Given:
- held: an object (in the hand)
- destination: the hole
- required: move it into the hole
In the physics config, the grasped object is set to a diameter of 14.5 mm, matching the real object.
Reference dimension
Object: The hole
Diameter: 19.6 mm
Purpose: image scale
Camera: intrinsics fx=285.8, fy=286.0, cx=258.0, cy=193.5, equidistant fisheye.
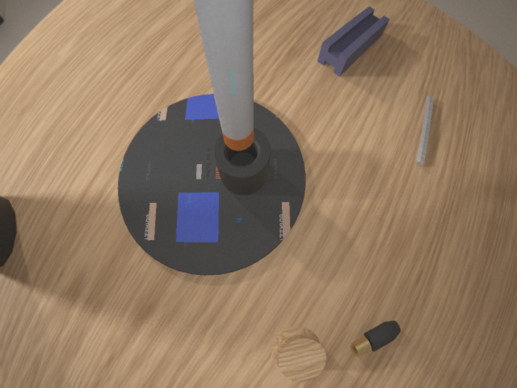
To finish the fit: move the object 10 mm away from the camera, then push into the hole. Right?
Yes. It's already straight, so go ahead.
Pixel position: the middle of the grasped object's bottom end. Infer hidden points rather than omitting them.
[238, 137]
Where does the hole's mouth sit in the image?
[242, 150]
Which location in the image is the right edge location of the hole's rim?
[257, 149]
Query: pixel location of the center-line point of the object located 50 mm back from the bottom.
[231, 72]
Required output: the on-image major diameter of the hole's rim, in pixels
32 px
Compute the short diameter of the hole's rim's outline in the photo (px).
29 px
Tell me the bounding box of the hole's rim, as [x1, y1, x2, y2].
[226, 136, 257, 165]
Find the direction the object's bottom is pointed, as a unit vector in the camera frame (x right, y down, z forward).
[-0.01, 0.25, 0.97]
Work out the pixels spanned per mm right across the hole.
1.6
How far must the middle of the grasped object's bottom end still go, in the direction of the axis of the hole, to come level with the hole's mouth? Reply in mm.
37 mm
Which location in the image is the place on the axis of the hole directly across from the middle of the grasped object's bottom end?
[239, 120]
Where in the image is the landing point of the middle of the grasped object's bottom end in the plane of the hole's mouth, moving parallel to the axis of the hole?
[241, 165]
